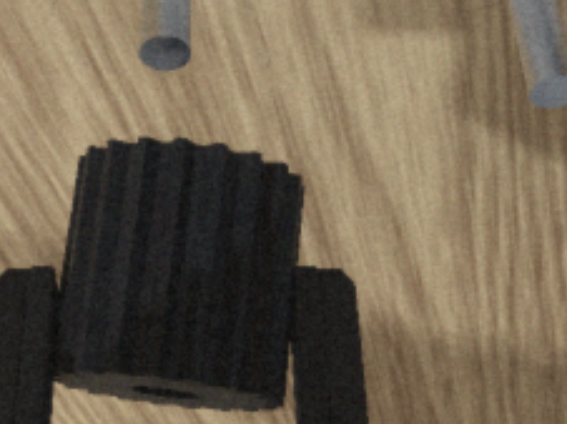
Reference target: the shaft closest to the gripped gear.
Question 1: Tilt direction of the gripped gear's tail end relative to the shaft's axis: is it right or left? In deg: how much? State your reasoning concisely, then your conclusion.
Leading end at (191, 174)
20 mm back along its center line: (166, 377)
If it were straight, that would be at (191, 355)
The difference has a component of 24.8 px left
At about 10.94 px/mm, that's 24.8 / 10.94 = 2.3 mm
Its tail end leans asin(2.3 / 20) = 7° that way, so its leading end points right
Final answer: 7° left
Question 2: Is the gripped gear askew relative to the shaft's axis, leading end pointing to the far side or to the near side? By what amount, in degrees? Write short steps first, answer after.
If it were straight, the gripped gear would be seen about 53° from end-on
It's seen about 73° from end-on
Its tail end leans 73 - 53 = 20° to the far side, so its leading end points to the near side
Final answer: 20° to the near side
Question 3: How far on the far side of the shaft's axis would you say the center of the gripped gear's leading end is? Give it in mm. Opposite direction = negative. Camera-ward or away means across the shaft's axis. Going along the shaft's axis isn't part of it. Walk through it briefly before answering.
Leading end at (191, 174), shaft at (165, 53)
Gap along the axis ≈ 14.3 mm
Pushed straight on, it lands at (191, 66)
Its miss has a component of 12.4 px to the far side
Scale that way ≈ 6.36 px/mm
Offset = 12.4 / 6.36 = 1.9 mm
Final answer: 1.9
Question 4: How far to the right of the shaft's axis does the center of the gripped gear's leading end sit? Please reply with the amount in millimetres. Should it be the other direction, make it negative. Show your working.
Leading end at (191, 174), shaft at (165, 53)
Gap along the axis ≈ 14.3 mm
Pushed straight on, it lands at (191, 66)
Its miss has a component of 26.3 px right
Scale that way ≈ 9.5 px/mm
Offset = 26.3 / 9.5 = 2.8 mm
Final answer: 2.8
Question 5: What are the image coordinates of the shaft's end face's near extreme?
(165, 35)
